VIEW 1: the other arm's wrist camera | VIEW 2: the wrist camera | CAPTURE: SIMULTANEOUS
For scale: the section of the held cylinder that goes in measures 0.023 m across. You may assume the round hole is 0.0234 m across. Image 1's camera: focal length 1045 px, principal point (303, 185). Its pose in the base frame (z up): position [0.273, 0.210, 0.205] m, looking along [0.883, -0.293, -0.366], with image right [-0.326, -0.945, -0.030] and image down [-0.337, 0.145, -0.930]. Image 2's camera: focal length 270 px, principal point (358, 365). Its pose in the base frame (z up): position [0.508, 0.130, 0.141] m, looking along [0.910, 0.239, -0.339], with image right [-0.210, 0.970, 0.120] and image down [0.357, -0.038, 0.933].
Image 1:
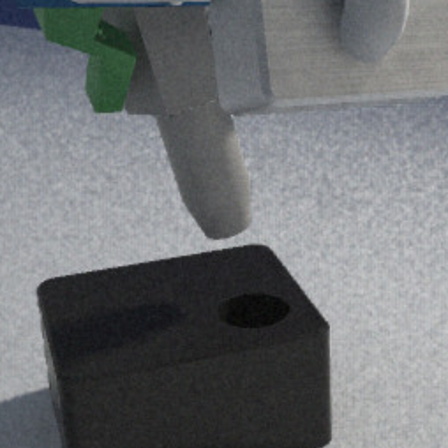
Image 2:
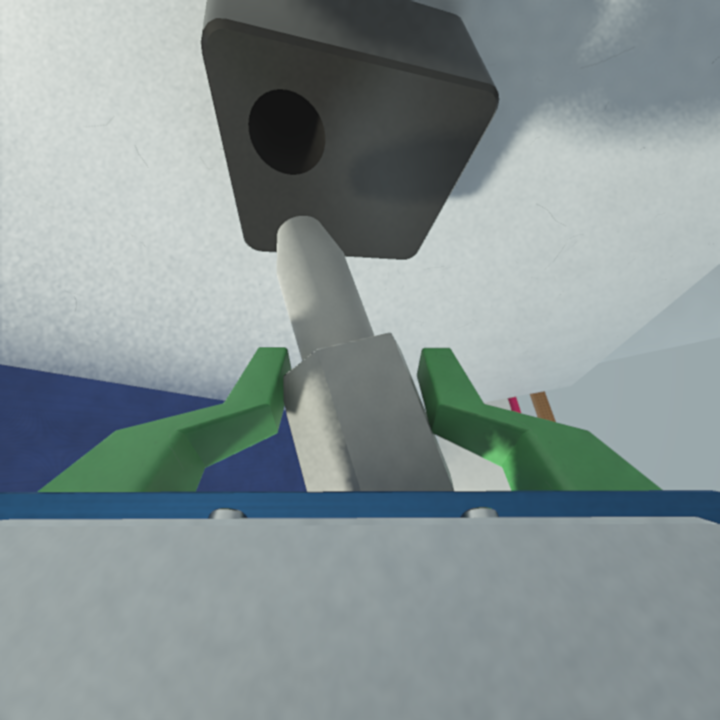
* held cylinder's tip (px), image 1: (227, 227)
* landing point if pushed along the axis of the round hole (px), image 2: (297, 186)
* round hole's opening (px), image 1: (253, 310)
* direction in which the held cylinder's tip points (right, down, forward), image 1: [0.24, 0.89, 0.39]
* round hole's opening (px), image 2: (288, 137)
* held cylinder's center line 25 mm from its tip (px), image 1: (206, 159)
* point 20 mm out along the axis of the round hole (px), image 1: (250, 254)
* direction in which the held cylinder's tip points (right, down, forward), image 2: [-0.32, -0.91, 0.25]
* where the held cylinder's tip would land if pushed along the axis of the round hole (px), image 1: (231, 291)
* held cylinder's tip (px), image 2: (300, 235)
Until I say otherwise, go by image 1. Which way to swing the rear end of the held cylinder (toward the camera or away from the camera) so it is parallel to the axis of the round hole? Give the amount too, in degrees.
1.2 degrees away
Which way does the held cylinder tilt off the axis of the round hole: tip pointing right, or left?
right
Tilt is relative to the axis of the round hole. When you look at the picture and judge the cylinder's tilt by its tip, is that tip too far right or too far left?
The tip is too far right.
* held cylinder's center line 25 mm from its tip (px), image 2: (321, 297)
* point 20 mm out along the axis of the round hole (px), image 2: (290, 182)
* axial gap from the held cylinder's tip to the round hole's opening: 23.6 mm
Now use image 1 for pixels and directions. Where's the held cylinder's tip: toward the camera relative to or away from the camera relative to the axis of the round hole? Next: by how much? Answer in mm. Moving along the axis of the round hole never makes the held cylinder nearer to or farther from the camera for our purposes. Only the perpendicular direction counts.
14.3 mm away
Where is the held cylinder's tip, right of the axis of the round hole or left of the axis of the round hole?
left
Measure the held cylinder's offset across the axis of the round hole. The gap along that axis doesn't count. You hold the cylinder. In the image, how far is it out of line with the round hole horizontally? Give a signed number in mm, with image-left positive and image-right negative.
+6.7 mm
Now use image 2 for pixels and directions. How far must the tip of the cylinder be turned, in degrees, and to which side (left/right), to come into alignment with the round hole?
12.3 degrees, right
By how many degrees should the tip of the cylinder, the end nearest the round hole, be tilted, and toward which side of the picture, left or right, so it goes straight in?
12.3° to the right
